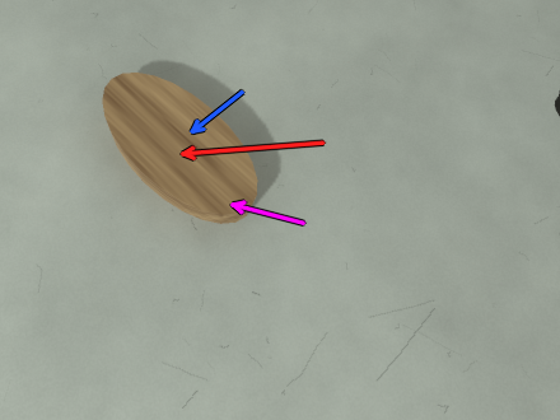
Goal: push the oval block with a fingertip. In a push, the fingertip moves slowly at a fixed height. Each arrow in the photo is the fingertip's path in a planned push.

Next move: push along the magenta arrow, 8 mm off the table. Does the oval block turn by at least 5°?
Yes.
